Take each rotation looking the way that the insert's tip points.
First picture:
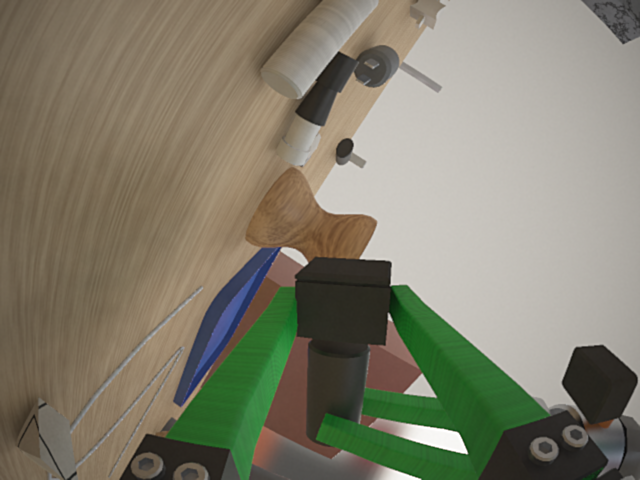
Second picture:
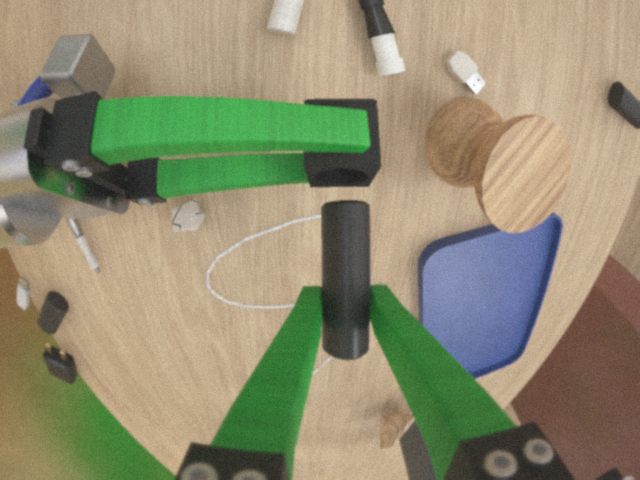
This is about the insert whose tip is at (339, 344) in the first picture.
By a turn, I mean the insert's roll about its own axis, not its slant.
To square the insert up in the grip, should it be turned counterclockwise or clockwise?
counterclockwise
